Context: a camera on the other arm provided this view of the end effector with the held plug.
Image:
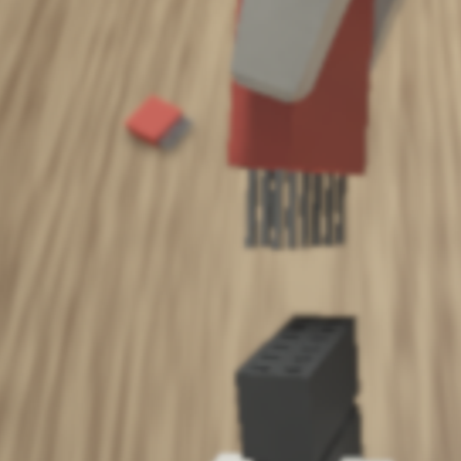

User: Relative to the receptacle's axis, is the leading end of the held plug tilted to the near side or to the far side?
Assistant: Near side

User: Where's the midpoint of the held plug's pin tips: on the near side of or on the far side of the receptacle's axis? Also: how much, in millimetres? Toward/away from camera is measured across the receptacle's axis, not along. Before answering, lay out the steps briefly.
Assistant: Leading end at (298, 247), receptacle at (300, 342)
Gap along the axis ≈ 8.5 mm
Pushed straight in, it lands at (301, 315)
Its miss has a component of 26.5 px to the far side
Scale that way ≈ 2.5 px/mm
Offset = 26.5 / 2.5 = 10.6 mm
So: Far side, 10.6 mm

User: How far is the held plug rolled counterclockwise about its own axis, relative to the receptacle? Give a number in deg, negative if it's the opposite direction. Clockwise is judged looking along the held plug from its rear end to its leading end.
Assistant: -10

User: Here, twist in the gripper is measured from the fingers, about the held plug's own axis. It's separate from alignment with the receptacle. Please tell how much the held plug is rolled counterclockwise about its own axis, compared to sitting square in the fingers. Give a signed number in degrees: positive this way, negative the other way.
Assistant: -10

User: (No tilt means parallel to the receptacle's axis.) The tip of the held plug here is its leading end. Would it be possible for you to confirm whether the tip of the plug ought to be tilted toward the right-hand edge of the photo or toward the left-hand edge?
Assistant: It ought to be tilted toward the right-hand edge.
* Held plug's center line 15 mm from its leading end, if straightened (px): (294, 122)
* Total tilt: 10 degrees
